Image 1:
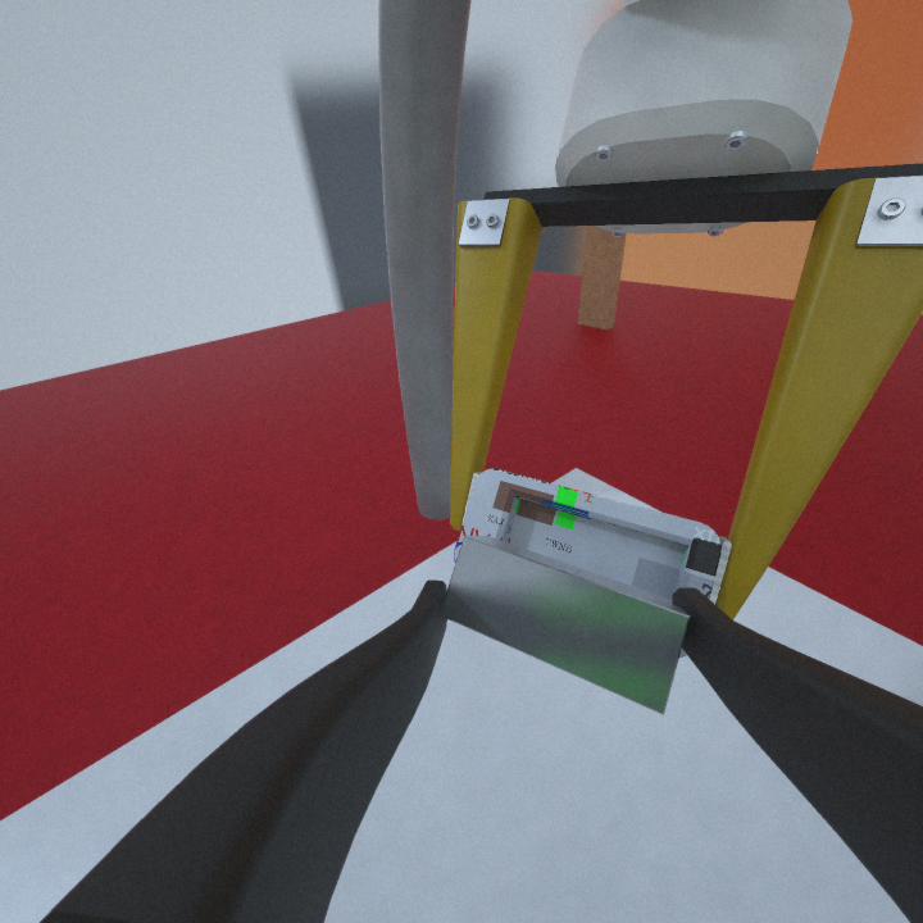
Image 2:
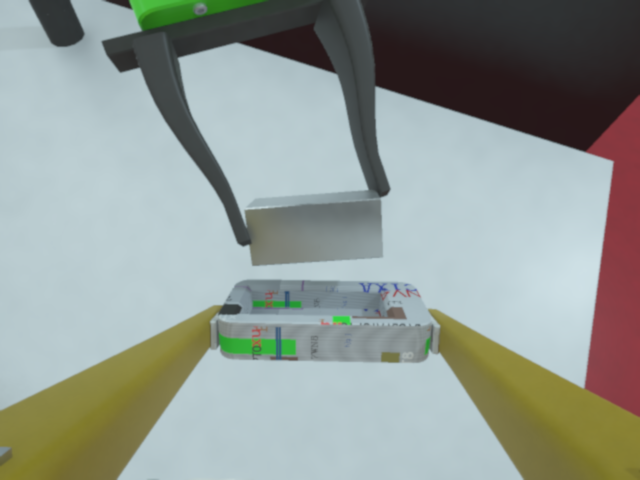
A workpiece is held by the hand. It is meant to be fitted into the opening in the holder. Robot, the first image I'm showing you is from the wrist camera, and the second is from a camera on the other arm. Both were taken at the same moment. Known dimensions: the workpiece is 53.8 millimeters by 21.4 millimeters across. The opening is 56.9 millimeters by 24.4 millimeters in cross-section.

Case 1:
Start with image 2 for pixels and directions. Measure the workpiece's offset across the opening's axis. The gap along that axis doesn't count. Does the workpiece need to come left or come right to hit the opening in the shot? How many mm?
Left, 1.1 mm

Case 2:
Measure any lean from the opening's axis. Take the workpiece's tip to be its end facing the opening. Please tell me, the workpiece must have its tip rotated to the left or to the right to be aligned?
To the left.

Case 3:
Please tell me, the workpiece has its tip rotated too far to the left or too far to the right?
Too far to the right.

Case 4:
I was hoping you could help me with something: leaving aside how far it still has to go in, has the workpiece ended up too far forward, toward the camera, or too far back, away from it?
back

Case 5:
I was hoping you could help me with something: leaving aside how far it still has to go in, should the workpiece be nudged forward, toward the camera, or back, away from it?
forward

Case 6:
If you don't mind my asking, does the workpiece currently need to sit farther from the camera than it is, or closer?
closer

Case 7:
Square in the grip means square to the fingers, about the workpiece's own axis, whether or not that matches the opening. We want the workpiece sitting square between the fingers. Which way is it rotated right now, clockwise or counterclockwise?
Right now it's rotated clockwise, by 18°.

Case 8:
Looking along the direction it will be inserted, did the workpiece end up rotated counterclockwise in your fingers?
No

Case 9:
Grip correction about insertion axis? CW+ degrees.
-18°
